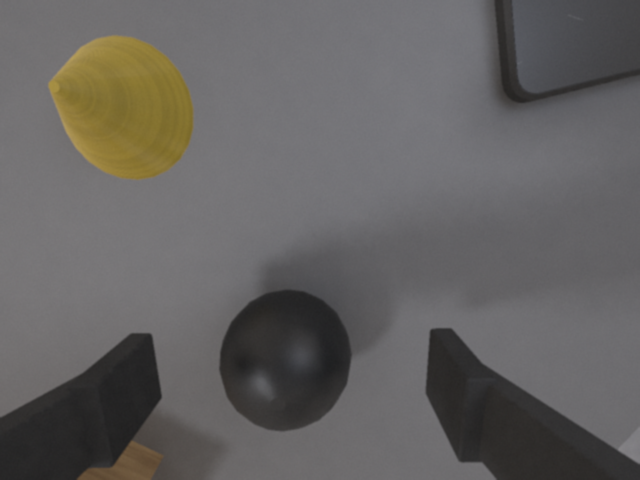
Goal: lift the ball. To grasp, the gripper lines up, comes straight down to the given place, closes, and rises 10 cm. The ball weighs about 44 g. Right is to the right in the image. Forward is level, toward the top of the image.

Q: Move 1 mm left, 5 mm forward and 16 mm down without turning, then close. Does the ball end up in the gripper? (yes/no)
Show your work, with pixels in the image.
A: Open fingertips: (177, 328) and (411, 324)
Their height above the table: 31 mm
Way in: clear.
The fingers overlap it by 20 mm from their tips.
Width at the pads: 48 mm
Once gripped, the pads press on it about 15° from head-on.
Weight: about 44 g
Center of mass: (287, 354), 15 mm horizontally from the middle of where it's gripped
The pads can hold that.
Answer: yes
